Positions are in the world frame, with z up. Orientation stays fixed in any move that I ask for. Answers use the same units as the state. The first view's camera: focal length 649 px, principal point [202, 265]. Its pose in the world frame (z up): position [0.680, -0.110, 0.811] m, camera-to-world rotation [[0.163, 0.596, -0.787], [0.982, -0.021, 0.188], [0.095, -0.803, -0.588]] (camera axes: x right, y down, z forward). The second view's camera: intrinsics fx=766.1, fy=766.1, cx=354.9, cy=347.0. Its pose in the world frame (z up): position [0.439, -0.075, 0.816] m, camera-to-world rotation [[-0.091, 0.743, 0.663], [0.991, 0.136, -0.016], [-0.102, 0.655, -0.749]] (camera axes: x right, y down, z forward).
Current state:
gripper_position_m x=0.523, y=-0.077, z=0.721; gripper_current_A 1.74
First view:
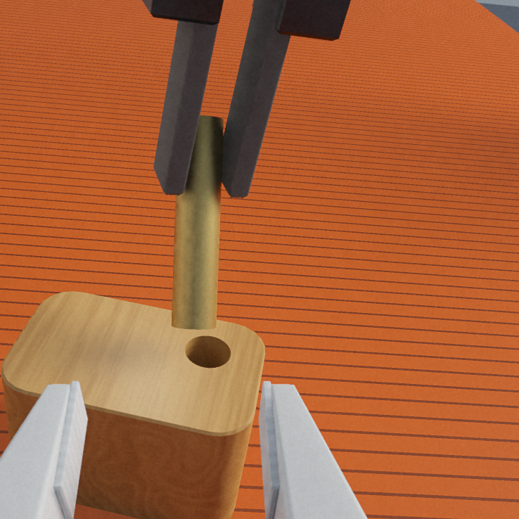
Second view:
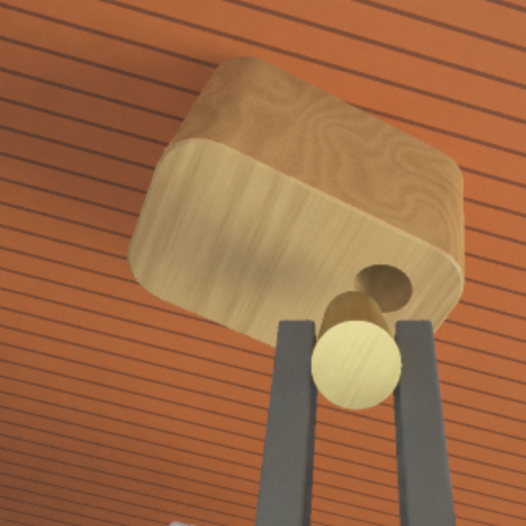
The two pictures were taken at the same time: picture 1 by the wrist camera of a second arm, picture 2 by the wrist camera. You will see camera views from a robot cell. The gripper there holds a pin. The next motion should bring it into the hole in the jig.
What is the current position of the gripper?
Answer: x=0.523, y=-0.077, z=0.721

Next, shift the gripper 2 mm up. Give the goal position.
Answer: x=0.523, y=-0.077, z=0.723

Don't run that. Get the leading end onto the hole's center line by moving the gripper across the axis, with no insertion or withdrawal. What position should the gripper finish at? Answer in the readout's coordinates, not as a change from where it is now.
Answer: x=0.522, y=-0.072, z=0.721
